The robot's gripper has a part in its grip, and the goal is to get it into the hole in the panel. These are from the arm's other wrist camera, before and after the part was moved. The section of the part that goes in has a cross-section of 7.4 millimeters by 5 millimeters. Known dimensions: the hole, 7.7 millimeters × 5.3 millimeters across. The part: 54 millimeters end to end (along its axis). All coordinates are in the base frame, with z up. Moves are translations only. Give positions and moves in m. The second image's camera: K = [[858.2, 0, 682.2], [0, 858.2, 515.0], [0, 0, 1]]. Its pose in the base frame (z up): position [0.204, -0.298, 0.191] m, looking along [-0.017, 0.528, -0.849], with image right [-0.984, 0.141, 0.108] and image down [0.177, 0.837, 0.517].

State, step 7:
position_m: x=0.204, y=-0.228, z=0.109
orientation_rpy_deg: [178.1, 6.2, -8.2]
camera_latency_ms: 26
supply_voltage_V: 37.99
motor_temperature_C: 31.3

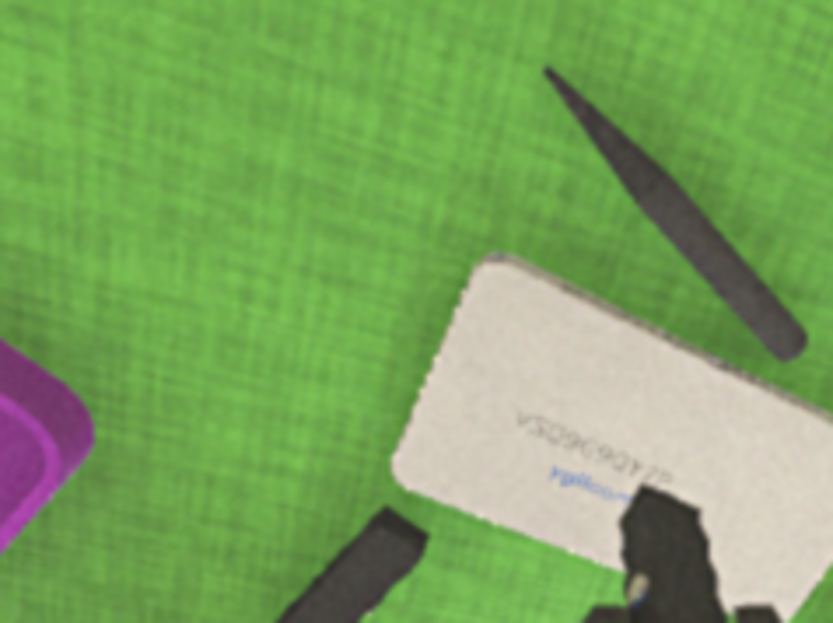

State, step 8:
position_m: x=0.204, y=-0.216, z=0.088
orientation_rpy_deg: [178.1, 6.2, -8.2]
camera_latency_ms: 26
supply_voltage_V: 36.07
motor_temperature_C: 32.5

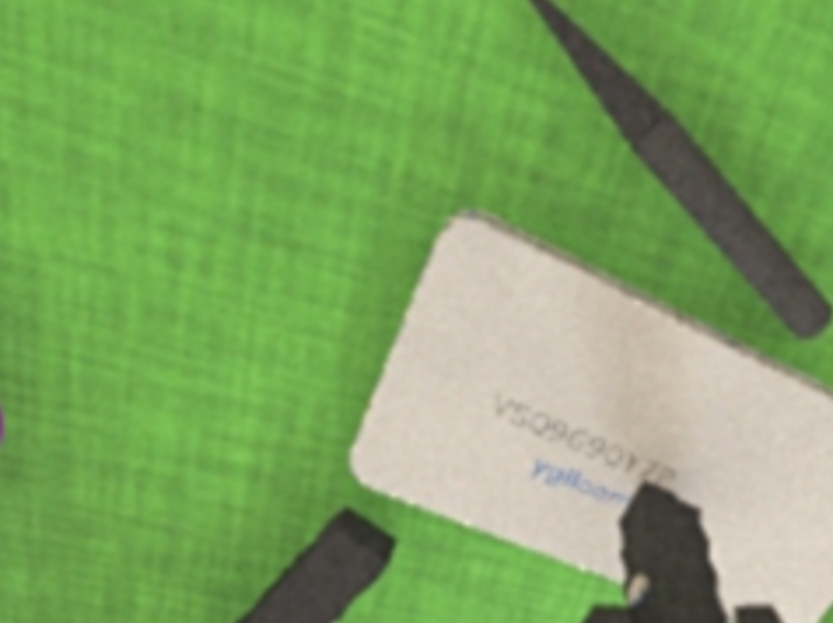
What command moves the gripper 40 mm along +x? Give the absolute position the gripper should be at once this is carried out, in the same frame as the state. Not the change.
x=0.244, y=-0.216, z=0.088

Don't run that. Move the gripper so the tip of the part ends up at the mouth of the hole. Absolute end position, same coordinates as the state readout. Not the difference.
x=0.204, y=-0.216, z=0.087

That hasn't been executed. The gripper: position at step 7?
x=0.204, y=-0.228, z=0.109

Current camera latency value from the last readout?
26 ms
